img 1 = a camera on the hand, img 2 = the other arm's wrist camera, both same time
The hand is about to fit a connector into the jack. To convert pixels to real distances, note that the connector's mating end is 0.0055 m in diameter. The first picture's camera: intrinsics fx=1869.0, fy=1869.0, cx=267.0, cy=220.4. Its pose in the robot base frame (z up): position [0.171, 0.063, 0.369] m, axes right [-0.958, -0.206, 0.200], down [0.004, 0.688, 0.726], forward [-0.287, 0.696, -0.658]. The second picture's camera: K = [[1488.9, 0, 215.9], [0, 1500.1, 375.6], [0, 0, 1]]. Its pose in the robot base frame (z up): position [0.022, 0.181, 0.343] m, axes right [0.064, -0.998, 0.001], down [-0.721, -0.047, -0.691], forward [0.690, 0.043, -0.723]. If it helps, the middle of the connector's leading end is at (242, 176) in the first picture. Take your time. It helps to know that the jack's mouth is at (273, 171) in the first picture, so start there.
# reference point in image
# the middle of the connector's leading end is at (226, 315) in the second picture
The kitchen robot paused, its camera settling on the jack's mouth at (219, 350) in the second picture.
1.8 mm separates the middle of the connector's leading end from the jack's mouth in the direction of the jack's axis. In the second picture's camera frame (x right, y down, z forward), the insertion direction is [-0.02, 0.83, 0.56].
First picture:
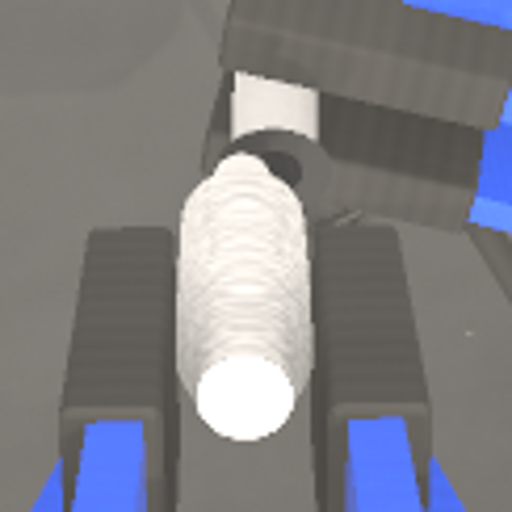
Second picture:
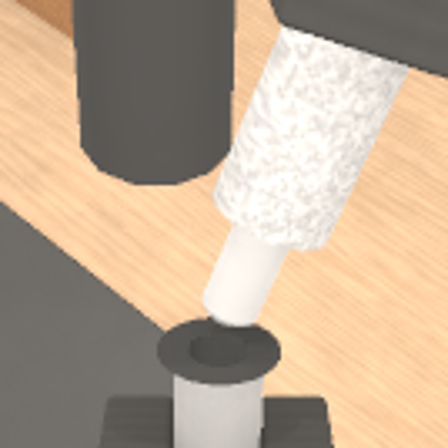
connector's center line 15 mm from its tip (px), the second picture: (287, 176)
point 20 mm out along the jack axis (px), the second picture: (223, 150)
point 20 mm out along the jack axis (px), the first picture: (271, 325)
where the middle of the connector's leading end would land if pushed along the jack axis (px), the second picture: (225, 331)
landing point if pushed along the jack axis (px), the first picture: (242, 163)
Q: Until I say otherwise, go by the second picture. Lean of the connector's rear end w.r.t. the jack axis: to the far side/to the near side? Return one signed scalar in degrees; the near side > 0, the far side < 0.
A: -2
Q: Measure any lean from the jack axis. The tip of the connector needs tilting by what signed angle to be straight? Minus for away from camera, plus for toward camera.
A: -2°
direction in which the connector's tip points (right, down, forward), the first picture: [-0.02, -0.42, 0.91]
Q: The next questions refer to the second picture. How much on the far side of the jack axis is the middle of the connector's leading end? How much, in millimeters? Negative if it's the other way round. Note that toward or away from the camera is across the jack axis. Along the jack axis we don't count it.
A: 3
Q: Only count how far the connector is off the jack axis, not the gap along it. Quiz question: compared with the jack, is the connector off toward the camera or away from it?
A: Away from it
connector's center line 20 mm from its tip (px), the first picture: (243, 269)
